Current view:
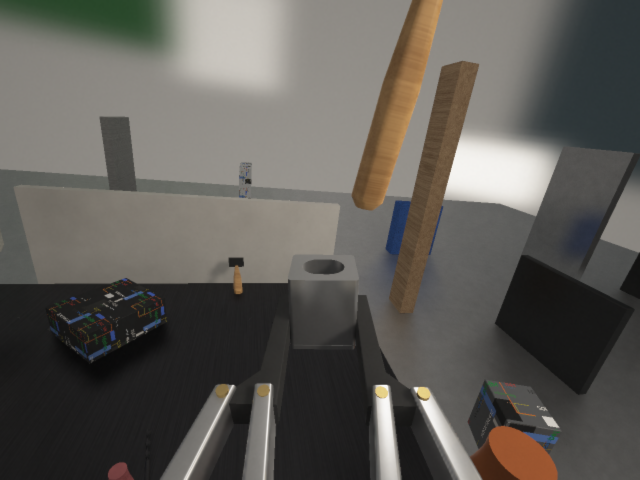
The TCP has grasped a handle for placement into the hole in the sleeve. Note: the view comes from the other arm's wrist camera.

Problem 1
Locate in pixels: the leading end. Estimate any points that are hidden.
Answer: (364, 207)
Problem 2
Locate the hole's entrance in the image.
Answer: (323, 266)
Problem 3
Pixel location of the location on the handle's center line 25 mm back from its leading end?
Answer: (381, 151)
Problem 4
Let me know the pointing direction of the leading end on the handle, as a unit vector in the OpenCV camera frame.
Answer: [-0.22, 0.88, 0.43]
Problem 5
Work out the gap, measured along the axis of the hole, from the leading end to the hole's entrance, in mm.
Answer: 30 mm
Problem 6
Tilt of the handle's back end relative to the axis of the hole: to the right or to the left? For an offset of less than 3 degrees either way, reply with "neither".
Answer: right
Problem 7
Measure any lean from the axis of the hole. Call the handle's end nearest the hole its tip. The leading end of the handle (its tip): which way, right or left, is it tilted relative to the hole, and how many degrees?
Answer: Left, 12.8°
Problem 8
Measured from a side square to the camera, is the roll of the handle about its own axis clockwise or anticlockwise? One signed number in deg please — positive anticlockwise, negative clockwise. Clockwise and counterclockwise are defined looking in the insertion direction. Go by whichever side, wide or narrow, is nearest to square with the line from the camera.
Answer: +22.3
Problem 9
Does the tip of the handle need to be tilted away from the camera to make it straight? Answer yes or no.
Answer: no
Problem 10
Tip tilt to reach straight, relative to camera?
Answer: 3.9° toward the camera.
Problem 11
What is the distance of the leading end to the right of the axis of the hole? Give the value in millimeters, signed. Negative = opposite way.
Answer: +18
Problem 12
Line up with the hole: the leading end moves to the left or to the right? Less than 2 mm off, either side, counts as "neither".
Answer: left
